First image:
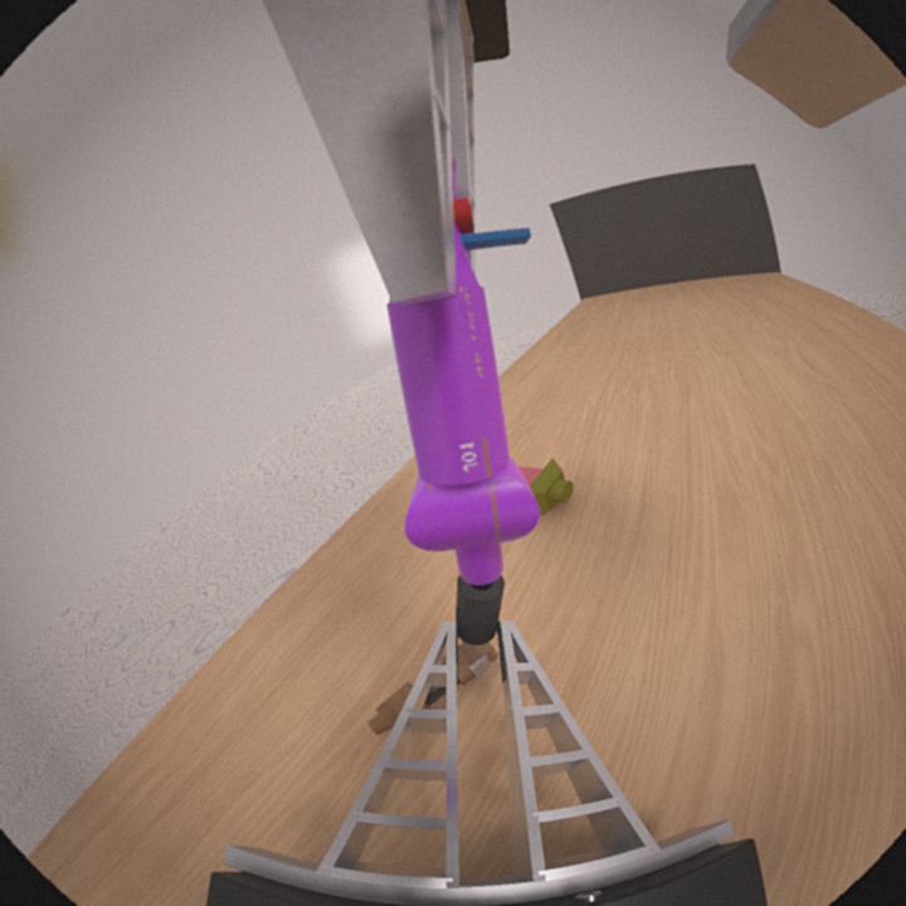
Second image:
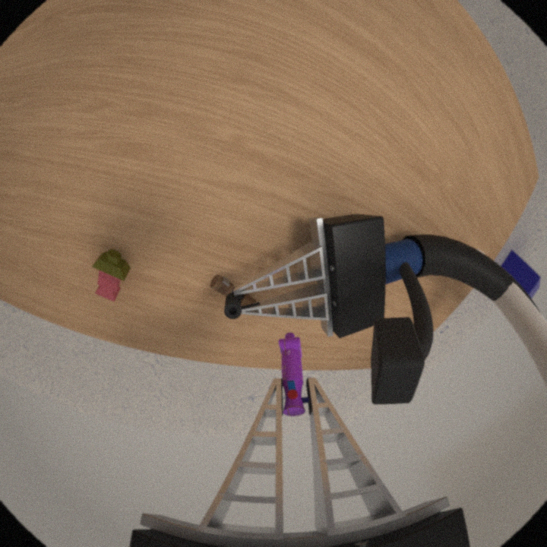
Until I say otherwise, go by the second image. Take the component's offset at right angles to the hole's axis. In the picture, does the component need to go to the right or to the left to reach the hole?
It needs to go to the left.
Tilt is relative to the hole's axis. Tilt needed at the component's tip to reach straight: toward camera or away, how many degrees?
Away, 11°
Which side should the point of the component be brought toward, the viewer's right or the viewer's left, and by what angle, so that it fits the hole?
The viewer's left, 10°
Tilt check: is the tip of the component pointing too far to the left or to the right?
right
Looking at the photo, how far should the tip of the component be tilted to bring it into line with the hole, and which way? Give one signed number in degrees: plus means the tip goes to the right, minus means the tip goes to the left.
-10°
